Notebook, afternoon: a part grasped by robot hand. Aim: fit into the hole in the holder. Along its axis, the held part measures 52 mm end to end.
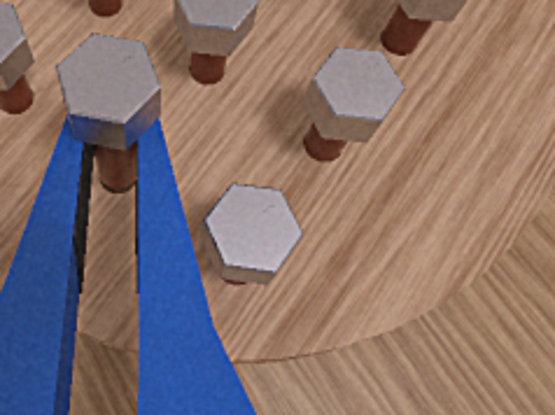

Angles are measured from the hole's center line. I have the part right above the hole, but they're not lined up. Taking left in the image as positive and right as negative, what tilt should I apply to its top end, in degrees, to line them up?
2°
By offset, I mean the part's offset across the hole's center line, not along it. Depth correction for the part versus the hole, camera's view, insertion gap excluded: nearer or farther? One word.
farther
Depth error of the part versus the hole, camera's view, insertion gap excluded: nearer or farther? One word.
nearer
